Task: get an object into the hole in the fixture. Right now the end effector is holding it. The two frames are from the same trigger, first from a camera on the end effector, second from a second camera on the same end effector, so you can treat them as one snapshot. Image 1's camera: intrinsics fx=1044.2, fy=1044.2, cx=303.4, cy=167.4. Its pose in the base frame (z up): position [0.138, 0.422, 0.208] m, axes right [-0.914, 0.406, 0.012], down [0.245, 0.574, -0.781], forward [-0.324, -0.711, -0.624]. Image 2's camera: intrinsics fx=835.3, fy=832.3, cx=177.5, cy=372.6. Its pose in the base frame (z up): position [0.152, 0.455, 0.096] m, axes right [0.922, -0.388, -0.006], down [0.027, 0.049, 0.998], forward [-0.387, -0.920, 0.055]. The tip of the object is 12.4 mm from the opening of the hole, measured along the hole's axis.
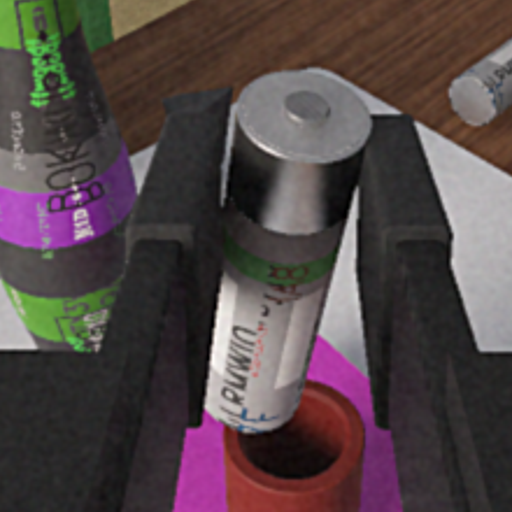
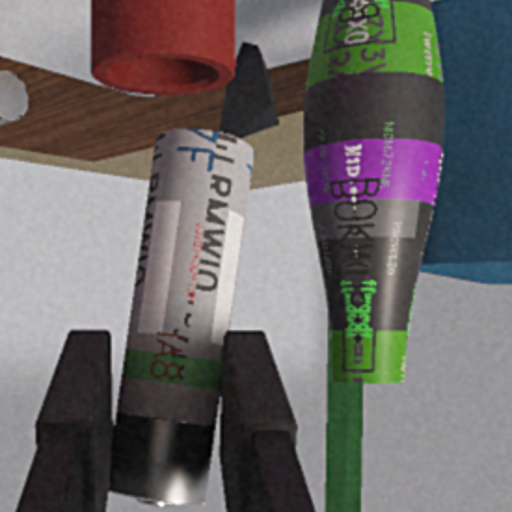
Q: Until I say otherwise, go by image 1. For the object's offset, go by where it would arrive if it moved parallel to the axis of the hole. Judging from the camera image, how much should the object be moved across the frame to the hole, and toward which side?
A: 7.8 mm toward the right
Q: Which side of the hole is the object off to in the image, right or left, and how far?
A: Left, 7.8 mm
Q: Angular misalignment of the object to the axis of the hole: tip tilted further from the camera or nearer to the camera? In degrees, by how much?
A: Further, 6 degrees
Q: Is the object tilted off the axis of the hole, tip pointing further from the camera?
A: Yes
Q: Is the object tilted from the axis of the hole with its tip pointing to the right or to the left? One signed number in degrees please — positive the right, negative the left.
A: -8
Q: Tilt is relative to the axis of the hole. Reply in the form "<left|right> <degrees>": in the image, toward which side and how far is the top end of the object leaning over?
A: right 8
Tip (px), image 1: [250, 387]
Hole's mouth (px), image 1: [294, 432]
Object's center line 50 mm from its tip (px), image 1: [289, 190]
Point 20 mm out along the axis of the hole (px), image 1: [294, 359]
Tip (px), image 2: [205, 145]
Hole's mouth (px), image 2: [162, 75]
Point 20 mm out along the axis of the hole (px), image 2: [162, 186]
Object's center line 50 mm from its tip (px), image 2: [166, 414]
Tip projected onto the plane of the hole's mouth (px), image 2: [205, 76]
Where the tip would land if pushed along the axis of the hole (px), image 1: [251, 431]
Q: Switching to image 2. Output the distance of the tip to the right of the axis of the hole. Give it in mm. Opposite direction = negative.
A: 7.8
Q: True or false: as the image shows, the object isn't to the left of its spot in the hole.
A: True
